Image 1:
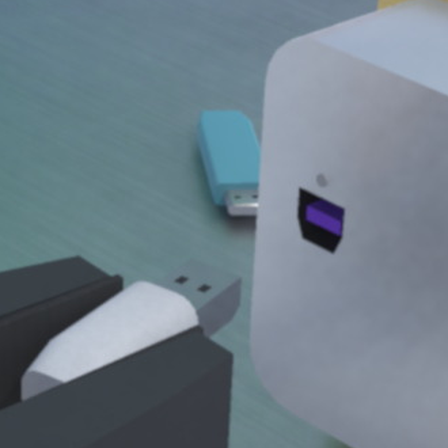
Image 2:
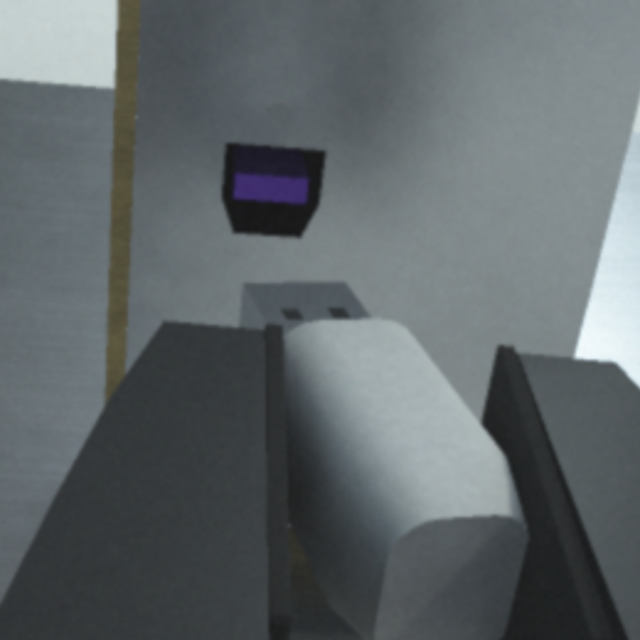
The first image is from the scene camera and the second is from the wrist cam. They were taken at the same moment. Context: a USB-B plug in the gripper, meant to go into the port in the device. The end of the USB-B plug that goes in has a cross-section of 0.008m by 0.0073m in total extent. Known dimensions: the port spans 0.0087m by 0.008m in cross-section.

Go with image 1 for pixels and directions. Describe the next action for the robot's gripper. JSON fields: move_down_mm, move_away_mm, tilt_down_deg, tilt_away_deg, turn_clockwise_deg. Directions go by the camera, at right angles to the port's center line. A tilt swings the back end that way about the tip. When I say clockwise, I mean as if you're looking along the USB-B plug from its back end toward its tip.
{"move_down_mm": -2.3, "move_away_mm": -1.8, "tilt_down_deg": -7, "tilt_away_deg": 8, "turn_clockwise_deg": 0}
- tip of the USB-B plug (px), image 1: [216, 290]
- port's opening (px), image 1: [319, 222]
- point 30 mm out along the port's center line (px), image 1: [165, 294]
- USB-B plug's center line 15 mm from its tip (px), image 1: [150, 339]
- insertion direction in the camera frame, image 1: [0.60, -0.34, 0.72]
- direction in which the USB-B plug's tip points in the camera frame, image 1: [0.44, -0.41, 0.80]
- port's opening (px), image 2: [271, 192]
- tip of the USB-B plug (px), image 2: [288, 325]
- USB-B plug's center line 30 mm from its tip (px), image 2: [424, 547]
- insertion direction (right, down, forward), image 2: [-0.07, -0.59, 0.80]
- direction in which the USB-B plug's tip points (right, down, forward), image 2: [-0.27, -0.59, 0.76]
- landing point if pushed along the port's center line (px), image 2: [270, 224]
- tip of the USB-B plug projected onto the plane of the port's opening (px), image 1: [319, 240]
